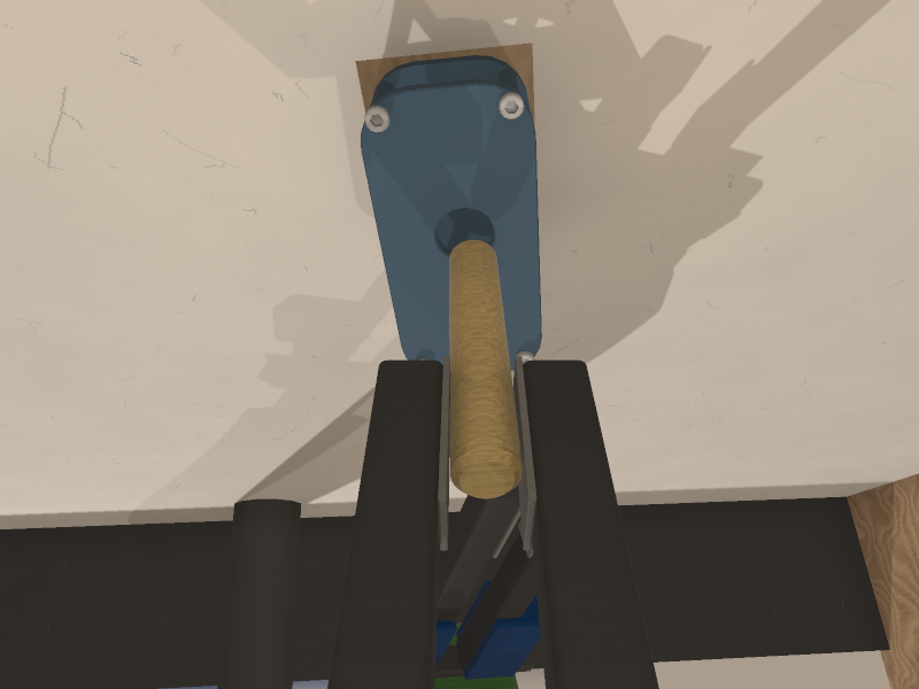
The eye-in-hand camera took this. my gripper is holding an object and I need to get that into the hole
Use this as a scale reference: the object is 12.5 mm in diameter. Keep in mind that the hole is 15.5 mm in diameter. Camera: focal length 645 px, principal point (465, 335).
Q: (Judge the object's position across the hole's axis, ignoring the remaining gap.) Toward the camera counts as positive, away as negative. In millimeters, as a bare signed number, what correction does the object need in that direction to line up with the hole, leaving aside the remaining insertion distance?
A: 4.0
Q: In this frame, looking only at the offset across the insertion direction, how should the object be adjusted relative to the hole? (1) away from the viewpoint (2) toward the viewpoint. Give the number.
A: 2
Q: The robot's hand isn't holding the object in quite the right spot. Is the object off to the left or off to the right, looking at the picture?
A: It's off to the right.
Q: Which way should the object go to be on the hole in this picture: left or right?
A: left
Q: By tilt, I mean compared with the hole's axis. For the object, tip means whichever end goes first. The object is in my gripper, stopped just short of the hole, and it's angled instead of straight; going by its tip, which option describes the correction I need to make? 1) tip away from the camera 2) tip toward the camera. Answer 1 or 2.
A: 2
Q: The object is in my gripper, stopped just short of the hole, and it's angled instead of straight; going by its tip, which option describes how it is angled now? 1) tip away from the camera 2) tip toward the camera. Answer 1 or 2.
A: 1
